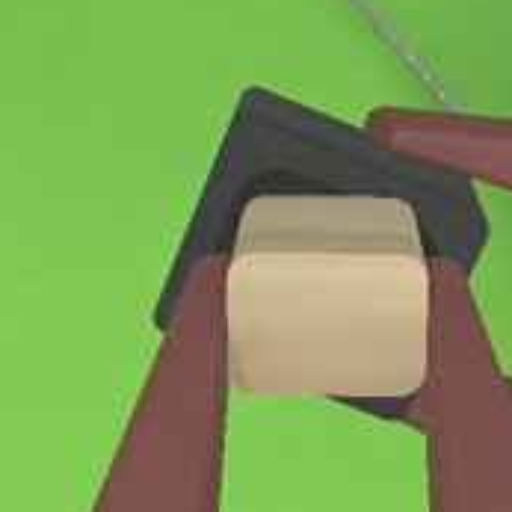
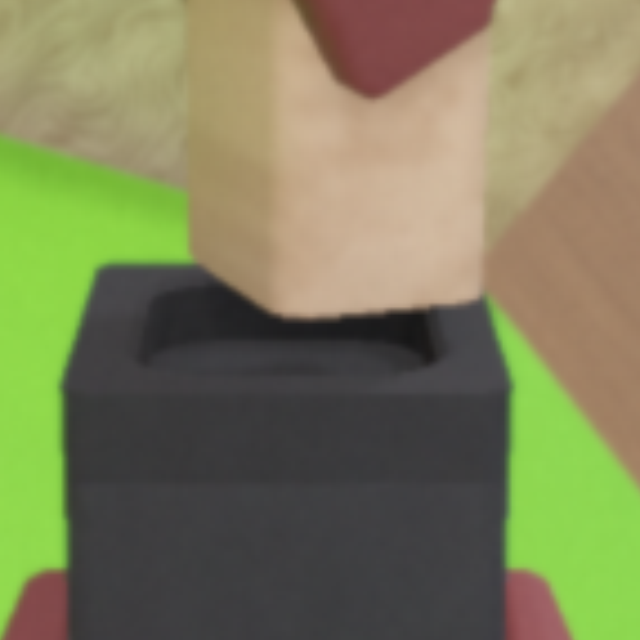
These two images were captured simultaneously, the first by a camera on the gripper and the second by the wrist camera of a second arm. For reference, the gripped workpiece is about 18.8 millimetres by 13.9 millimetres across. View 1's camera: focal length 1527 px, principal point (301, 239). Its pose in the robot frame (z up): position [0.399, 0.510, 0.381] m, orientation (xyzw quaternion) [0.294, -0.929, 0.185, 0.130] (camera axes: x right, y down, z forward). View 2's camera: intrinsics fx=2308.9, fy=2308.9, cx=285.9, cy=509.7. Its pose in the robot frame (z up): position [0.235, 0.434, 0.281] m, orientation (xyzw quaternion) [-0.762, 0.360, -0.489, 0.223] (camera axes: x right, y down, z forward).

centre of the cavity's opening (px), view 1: (319, 274)
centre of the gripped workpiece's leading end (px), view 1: (327, 258)
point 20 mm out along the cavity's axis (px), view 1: (317, 328)
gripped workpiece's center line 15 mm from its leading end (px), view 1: (327, 297)
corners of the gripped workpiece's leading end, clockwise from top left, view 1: (242, 195), (415, 198), (411, 321), (242, 318)
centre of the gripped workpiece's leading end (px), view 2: (330, 273)
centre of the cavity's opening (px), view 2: (286, 320)
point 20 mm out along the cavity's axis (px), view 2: (286, 1)
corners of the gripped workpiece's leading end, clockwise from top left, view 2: (177, 249), (371, 232), (495, 299), (282, 320)
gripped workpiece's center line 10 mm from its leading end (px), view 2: (332, 115)
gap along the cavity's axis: 3.1 mm
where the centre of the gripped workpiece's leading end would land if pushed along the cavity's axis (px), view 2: (329, 320)
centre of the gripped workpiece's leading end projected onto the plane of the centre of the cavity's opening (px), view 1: (328, 251)
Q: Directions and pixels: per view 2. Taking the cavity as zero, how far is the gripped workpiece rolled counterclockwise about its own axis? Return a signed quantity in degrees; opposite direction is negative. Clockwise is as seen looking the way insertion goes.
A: 22
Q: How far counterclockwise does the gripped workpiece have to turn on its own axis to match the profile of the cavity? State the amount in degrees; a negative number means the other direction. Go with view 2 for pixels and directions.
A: -22
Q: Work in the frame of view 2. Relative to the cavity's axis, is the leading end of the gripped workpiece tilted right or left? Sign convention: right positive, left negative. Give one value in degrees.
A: 0
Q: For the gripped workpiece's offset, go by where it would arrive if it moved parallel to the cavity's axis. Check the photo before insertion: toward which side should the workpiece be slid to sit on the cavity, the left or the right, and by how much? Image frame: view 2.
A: The left, 2.8 mm
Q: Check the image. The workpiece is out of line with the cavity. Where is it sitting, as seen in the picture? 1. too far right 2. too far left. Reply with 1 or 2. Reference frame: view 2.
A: 1
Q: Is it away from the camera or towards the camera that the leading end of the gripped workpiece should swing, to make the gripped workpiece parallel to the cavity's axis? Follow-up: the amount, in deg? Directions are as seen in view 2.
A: 0°
